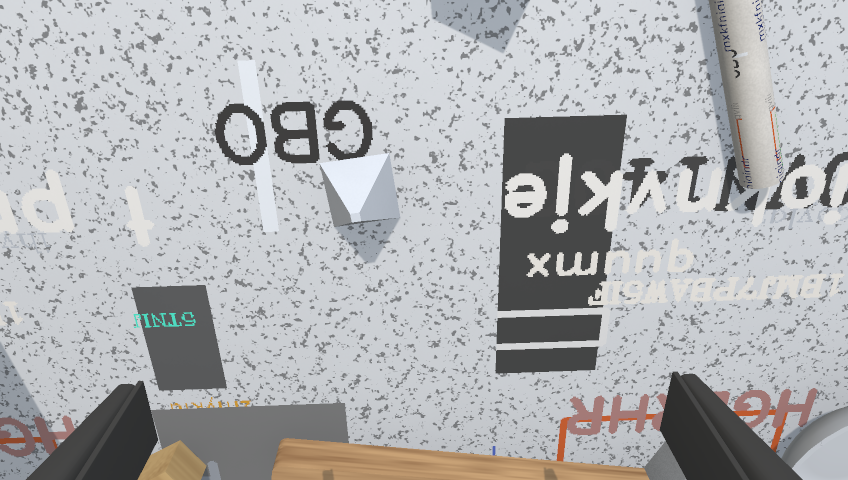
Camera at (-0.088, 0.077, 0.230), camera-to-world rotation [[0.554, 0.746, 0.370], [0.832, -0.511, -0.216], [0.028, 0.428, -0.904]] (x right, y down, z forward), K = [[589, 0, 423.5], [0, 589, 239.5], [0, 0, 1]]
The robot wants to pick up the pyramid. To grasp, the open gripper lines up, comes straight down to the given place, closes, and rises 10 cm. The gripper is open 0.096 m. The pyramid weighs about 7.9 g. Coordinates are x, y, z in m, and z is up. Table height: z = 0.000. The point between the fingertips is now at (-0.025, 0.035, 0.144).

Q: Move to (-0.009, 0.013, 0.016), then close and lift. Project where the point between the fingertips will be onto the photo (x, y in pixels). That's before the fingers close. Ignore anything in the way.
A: (385, 238)

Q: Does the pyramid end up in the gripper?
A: No.

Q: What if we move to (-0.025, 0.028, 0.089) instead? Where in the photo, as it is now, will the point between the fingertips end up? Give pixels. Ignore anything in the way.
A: (388, 280)
